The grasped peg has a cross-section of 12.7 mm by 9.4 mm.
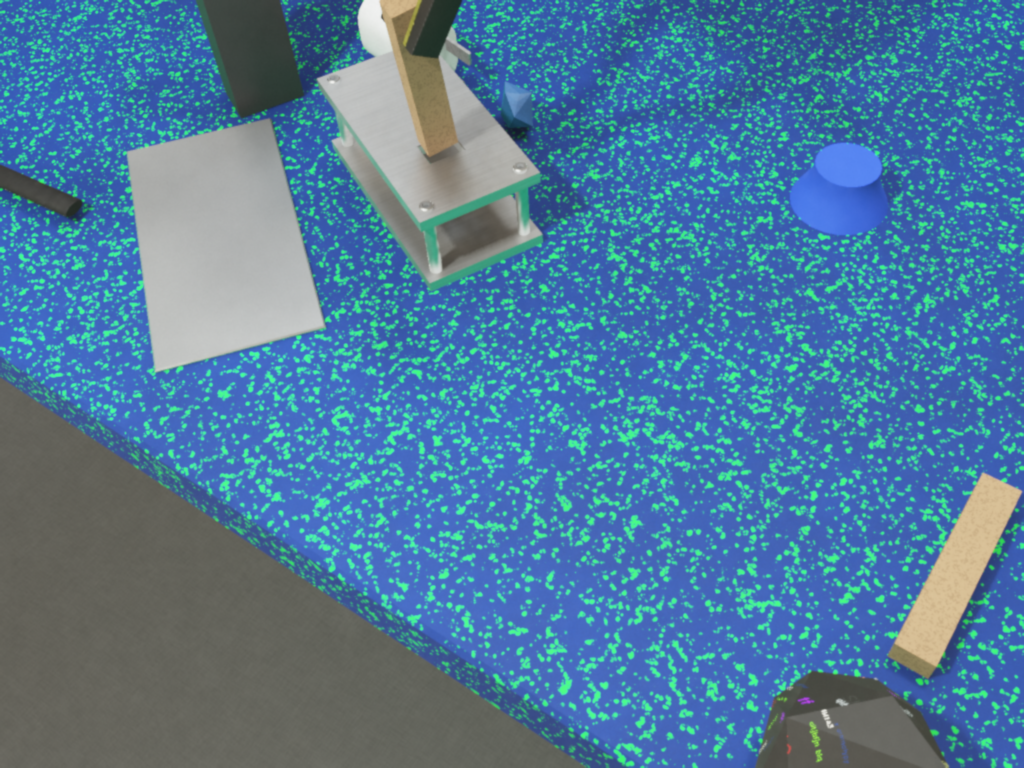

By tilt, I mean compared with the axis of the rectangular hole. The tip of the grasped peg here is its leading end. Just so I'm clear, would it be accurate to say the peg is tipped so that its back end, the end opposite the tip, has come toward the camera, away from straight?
Yes

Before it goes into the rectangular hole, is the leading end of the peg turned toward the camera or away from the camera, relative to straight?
away

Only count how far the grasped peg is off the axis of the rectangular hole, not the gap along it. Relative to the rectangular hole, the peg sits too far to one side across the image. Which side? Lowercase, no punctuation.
left

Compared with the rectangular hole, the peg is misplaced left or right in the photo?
Left

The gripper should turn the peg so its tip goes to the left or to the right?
So the tip goes to the left.
